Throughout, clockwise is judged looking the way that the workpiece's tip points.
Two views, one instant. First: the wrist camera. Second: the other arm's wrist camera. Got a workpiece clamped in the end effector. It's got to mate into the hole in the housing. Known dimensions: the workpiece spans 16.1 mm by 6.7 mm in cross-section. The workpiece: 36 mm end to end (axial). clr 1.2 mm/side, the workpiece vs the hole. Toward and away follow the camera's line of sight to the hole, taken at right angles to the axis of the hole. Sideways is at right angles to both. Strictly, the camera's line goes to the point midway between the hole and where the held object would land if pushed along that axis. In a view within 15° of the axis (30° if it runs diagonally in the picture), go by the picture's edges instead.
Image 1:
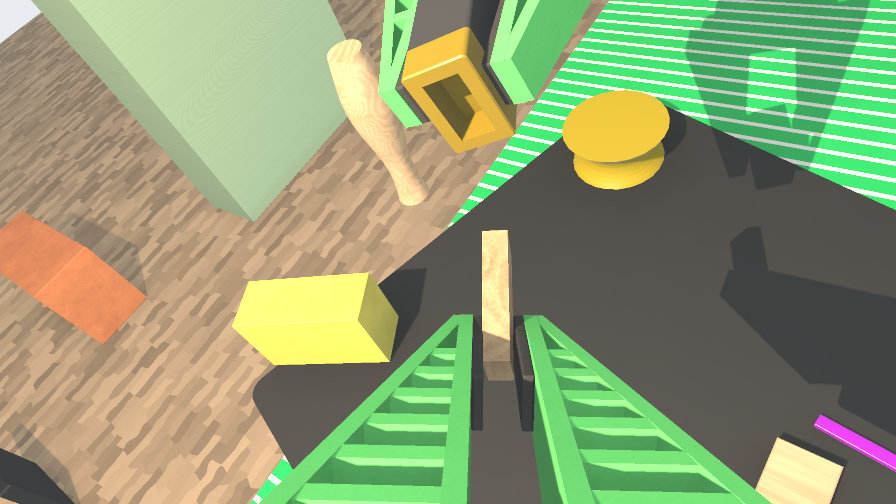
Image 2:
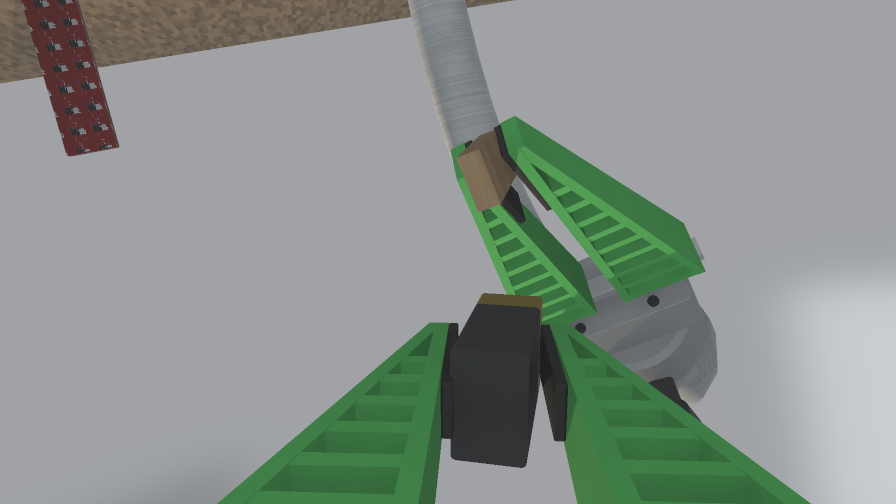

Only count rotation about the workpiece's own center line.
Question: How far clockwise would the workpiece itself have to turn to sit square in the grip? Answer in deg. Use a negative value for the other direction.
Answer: 7
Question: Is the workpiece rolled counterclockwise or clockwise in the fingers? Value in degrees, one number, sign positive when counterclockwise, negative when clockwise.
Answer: 7
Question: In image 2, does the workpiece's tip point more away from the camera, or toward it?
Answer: Toward
